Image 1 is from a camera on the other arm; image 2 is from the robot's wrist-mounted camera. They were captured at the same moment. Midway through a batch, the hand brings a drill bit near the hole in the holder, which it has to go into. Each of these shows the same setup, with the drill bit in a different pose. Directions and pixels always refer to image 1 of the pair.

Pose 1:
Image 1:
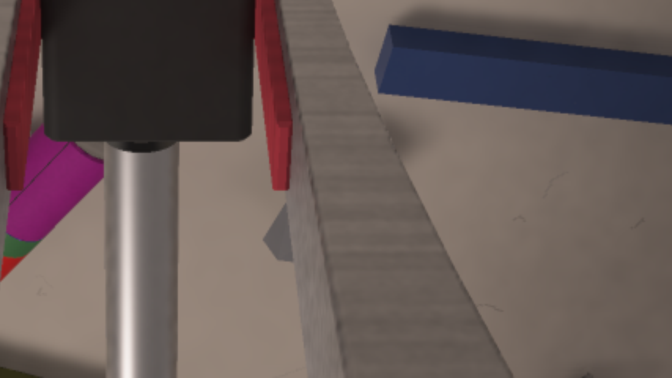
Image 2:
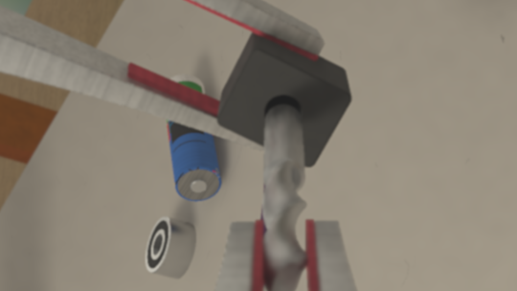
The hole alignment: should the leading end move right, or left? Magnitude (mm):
0.0 mm
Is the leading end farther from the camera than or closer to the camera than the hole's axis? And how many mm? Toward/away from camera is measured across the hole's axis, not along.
0.0 mm
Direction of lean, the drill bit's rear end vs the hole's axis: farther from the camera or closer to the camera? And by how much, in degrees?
0.0 degrees

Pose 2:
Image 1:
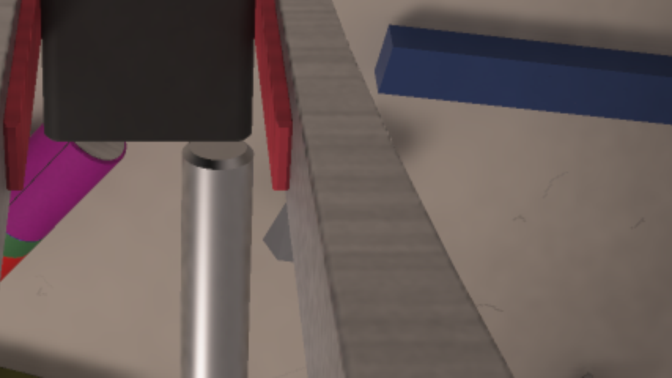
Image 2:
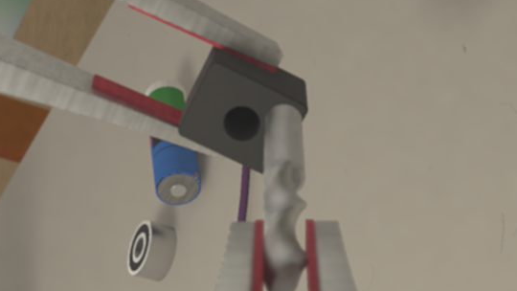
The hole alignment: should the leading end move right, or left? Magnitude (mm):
Left, 8.5 mm
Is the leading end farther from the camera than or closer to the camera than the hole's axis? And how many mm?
Farther, 6.9 mm
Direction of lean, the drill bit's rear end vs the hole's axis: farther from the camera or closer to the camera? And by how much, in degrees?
Closer, 0.1 degrees

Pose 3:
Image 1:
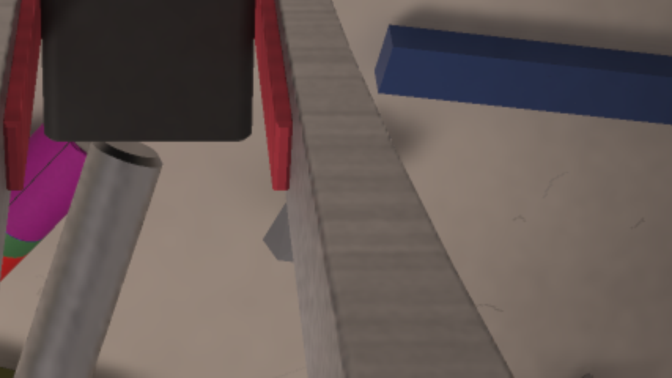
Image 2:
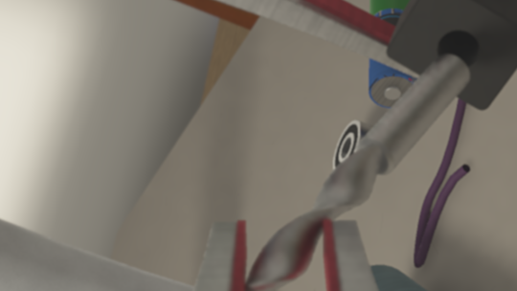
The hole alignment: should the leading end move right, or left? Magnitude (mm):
Right, 1.3 mm
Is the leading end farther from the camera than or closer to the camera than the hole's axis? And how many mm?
Farther, 0.4 mm
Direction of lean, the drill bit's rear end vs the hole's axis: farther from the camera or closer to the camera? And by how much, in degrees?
Closer, 13.5 degrees

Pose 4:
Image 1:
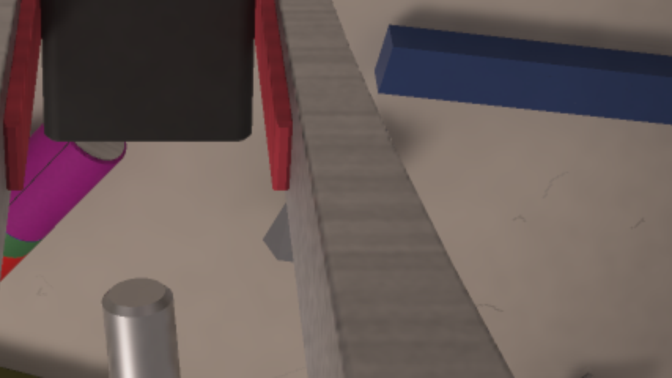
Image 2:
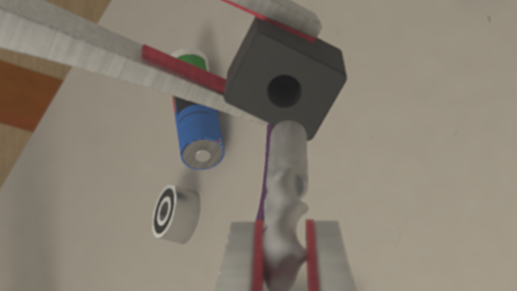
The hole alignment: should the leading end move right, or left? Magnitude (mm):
Right, 0.6 mm
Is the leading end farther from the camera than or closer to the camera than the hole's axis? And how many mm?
Farther, 1.2 mm
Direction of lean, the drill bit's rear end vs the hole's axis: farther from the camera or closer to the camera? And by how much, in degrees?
Closer, 3.9 degrees
